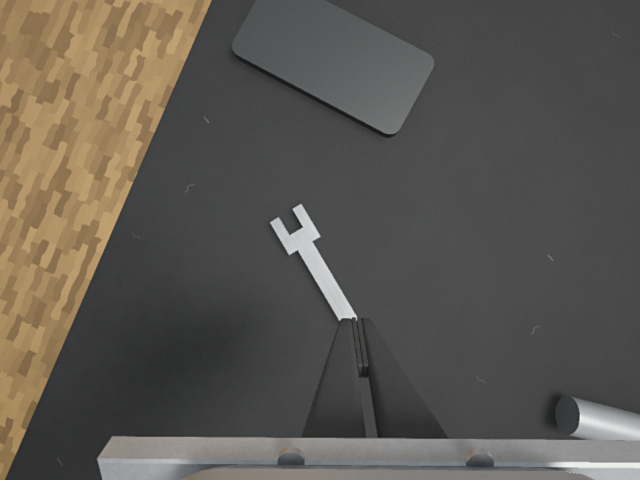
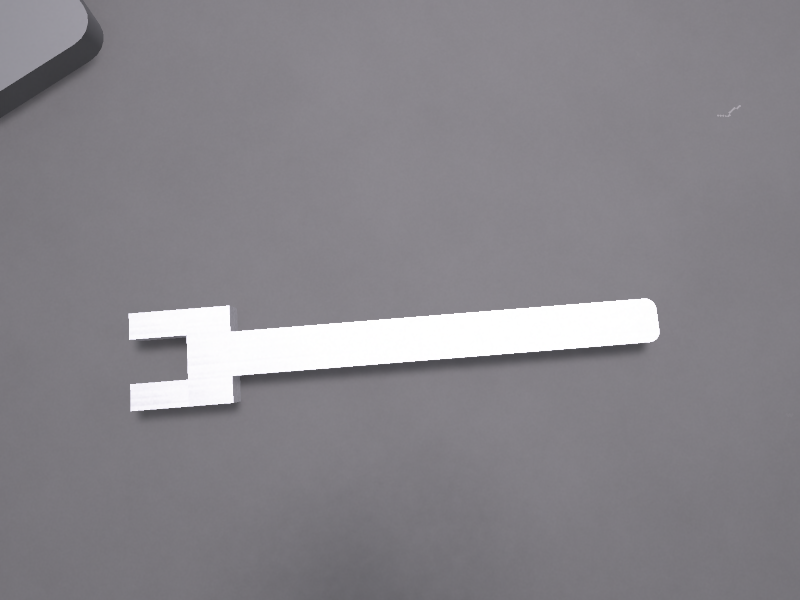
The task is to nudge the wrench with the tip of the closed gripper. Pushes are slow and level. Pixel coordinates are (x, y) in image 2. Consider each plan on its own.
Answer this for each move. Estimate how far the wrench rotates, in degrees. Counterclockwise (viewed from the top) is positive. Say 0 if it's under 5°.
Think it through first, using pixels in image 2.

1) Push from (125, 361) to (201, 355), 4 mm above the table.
Center of mass: (370, 343)
The line of the push goes through the center of mass.
That leaves almost no lever to turn it.
Answer: 0

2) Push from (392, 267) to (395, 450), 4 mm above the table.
Center of mass: (370, 343)
Looking along the push, its line passes 7 mm left of the center of mass.
Pushing on the left turns it clockwise.
Answer: -33

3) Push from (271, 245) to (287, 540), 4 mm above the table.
Center of mass: (370, 343)
Looking along the push, its line passes 30 mm right of the center of mass.
Pushing on the right turns it counterclockwise.
Answer: 42

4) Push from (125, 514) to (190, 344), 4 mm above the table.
Center of mass: (370, 343)
Looking along the push, its line passes 54 mm left of the center of mass.
Pushing on the left turns it clockwise.
Answer: -14

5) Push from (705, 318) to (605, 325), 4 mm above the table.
Center of mass: (370, 343)
Looking along the push, its line passes 1 mm left of the center of mass.
That leaves almost no lever to turn it.
Answer: 0

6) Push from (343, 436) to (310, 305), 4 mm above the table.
Center of mass: (370, 343)
Looking along the push, its line passes 16 mm left of the center of mass.
Pushing on the left turns it clockwise.
Answer: -16

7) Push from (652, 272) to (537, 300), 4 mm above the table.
Center of mass: (370, 343)
The line of the push goes through the center of mass.
That leaves almost no lever to turn it.
Answer: 0
